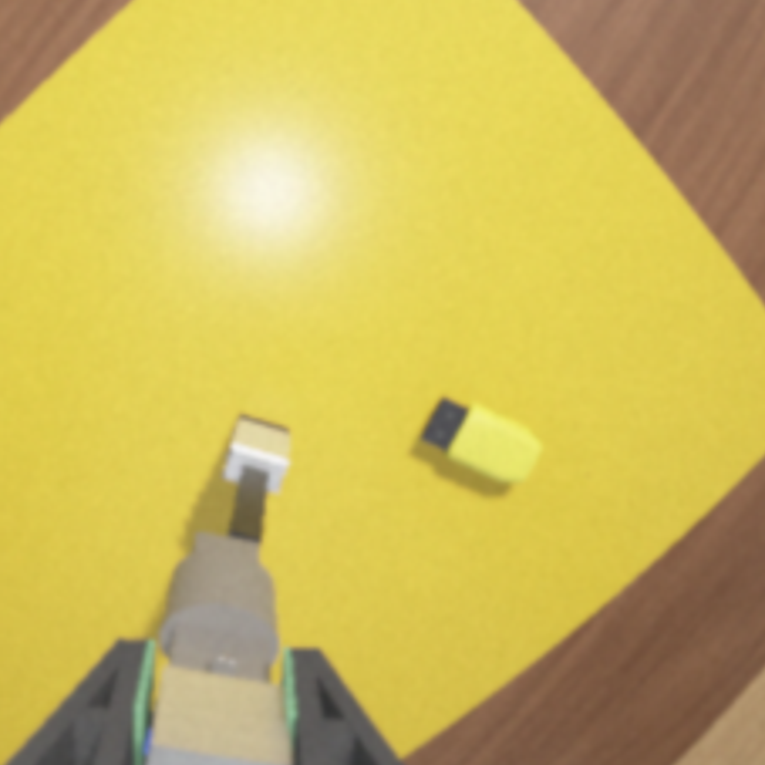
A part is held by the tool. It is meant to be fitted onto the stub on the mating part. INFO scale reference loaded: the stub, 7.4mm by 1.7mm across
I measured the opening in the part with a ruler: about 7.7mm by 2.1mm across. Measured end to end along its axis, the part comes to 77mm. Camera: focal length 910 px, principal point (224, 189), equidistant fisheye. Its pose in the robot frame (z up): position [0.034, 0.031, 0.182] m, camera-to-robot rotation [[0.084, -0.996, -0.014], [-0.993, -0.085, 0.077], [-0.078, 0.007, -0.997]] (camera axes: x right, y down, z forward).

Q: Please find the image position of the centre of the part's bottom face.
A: (224, 552)
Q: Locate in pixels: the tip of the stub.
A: (244, 538)
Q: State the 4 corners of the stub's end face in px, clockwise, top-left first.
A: (229, 529), (263, 540), (260, 547), (226, 536)
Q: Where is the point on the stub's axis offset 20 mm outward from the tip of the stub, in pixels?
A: (238, 577)
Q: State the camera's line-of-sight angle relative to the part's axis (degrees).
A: 24
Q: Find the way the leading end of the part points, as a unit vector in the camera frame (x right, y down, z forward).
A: [0.02, -0.03, 1.00]
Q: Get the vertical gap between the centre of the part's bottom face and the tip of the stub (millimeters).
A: 10
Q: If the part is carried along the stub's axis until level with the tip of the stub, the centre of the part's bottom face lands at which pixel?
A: (228, 533)
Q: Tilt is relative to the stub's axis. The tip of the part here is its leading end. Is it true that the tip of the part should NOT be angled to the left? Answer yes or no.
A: yes
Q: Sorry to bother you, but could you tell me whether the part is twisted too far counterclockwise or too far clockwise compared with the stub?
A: Counterclockwise
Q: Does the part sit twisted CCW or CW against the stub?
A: It sits twisted 5° CCW.
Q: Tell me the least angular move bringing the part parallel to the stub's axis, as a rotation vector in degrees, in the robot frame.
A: [-3, 1, 0]
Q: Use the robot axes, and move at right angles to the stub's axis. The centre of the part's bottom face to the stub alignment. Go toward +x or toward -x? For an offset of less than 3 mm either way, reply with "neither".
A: neither
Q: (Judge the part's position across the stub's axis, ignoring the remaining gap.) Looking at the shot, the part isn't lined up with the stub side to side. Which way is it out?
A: Left
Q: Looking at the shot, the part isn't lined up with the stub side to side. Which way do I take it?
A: Right
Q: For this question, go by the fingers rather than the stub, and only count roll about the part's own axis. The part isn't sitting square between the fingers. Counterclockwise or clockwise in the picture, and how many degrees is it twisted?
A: Clockwise, 9°
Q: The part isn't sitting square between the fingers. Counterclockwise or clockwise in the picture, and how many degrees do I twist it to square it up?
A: Counterclockwise, 9°
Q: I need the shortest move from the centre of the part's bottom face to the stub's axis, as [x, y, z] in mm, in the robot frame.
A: [-0.9, -3.6, 0.0]
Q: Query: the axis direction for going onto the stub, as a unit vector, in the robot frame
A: [0.00, 0.00, -1.00]
